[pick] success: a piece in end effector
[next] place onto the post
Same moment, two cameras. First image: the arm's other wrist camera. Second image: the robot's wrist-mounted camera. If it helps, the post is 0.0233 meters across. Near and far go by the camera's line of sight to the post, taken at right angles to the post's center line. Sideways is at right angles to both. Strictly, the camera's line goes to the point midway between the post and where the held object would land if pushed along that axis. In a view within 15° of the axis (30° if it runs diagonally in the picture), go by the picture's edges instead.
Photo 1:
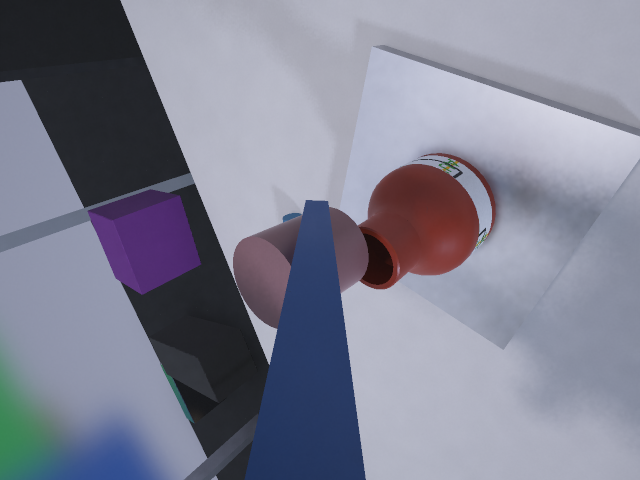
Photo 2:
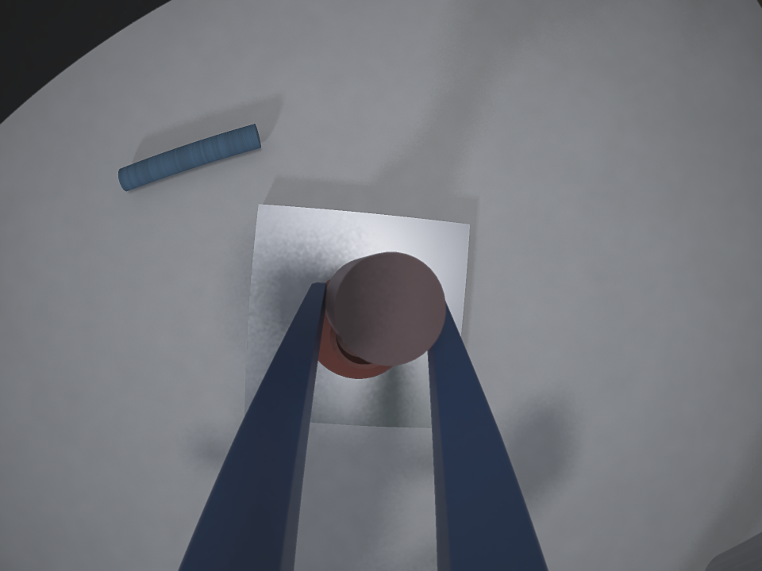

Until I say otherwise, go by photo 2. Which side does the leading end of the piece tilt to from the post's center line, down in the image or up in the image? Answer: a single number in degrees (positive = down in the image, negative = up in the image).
0

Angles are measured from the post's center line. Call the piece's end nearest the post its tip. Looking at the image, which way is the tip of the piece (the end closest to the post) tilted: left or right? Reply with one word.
left

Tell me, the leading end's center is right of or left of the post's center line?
Right

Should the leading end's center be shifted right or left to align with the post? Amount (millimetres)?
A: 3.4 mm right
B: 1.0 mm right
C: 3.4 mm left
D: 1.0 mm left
D

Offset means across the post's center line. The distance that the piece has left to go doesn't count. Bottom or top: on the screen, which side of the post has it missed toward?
top

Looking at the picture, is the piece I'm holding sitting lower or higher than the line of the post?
higher
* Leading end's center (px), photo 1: (333,247)
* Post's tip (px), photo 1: (368,259)
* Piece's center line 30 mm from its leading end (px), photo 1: (269,281)
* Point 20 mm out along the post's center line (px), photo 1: (330,288)
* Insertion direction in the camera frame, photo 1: [0.66, -0.40, 0.64]
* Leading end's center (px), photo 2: (368,301)
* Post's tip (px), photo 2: (364,336)
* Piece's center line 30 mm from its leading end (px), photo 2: (390,308)
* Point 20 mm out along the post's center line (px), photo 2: (369,345)
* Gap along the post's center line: 4.3 mm
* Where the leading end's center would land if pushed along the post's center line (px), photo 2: (367,301)
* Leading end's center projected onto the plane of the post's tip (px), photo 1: (341,241)
